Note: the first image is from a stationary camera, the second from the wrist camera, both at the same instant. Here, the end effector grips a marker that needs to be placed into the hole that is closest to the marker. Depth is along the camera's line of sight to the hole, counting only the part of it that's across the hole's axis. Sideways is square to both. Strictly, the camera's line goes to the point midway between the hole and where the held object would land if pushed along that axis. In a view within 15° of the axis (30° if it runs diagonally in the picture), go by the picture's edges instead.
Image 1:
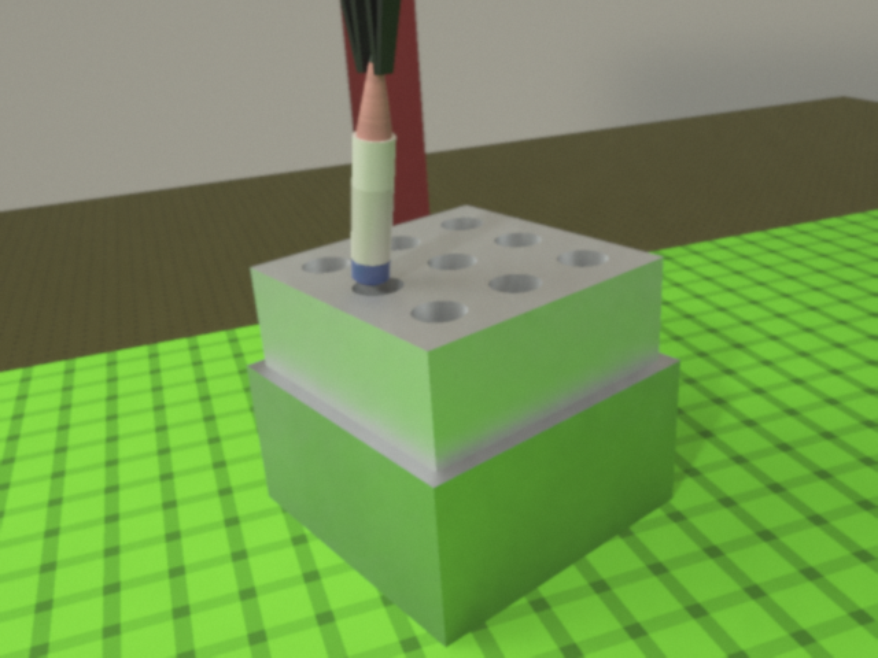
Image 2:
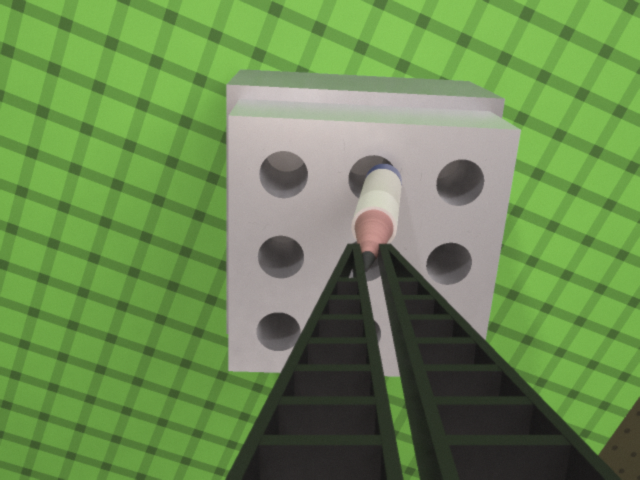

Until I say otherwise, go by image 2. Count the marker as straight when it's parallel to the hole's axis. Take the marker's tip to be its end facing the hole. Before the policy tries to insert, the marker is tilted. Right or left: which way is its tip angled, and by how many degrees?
Right, 9 degrees
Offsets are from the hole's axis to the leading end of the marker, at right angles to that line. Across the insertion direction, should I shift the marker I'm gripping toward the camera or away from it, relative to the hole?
I should shift it toward the camera.
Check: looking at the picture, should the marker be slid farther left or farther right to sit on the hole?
Farther left
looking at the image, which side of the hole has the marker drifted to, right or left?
right
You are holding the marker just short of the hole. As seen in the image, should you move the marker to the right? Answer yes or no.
No
